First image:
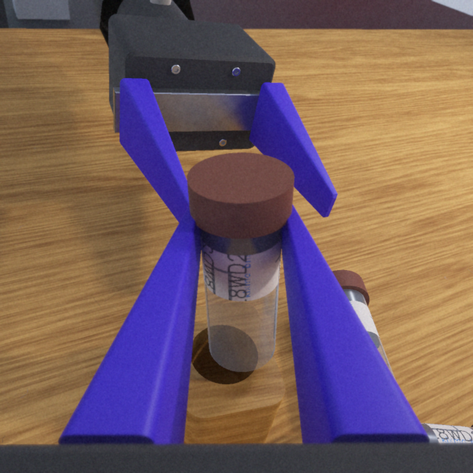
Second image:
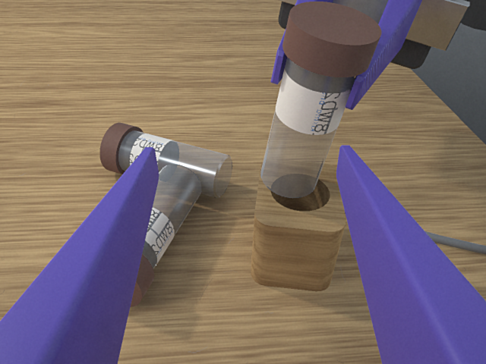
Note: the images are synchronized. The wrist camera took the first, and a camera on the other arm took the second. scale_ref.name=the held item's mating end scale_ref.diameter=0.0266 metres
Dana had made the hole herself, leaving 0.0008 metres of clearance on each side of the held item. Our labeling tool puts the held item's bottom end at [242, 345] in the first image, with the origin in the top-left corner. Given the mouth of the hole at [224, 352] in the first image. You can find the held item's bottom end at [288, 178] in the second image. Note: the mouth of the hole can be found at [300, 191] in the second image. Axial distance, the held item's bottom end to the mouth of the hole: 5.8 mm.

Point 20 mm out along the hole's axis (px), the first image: [230, 322]
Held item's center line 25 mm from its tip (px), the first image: [241, 300]
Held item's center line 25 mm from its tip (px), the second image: [300, 137]
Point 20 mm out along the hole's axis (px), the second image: [305, 156]
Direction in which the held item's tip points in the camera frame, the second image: [-0.13, 0.69, 0.71]
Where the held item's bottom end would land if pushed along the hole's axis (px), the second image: [286, 188]
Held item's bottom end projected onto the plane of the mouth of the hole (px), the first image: [240, 354]

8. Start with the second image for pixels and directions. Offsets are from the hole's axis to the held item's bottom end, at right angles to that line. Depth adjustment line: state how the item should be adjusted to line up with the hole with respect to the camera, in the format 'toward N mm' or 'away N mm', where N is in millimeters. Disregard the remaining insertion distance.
toward 1 mm

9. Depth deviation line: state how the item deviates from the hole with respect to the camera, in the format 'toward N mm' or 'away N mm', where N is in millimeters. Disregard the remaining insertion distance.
away 1 mm

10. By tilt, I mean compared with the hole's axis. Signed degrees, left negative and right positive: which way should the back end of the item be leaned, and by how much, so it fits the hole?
-7°

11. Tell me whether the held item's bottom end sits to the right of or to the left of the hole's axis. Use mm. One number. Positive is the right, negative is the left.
-6

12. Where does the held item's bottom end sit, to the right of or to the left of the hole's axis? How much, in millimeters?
6 mm left

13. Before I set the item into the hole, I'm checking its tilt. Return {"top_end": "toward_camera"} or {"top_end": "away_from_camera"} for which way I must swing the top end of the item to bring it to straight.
{"top_end": "away_from_camera"}

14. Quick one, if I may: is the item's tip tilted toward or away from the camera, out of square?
Away

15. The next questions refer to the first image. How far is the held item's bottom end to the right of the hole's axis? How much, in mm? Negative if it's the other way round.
6

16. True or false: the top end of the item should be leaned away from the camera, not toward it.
False

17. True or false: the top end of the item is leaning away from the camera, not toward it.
True

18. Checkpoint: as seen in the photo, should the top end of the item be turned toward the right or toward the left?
right

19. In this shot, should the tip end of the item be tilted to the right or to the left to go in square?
It should be tilted to the left.
